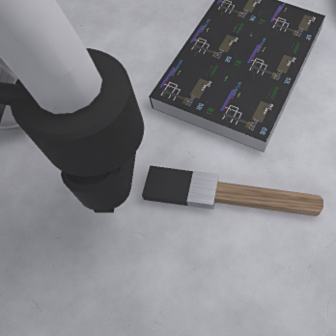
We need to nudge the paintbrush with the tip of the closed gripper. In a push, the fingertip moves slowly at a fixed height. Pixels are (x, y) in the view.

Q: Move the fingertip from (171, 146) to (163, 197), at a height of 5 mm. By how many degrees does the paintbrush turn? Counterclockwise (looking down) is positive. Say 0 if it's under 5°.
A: 19
